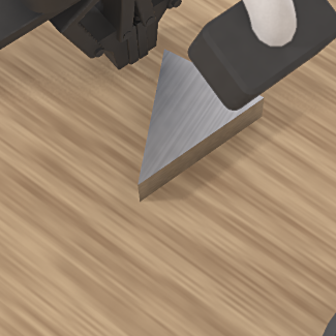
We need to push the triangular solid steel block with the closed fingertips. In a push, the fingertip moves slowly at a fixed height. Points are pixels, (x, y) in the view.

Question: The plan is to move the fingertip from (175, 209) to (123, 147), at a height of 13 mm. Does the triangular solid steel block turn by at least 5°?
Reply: Yes.
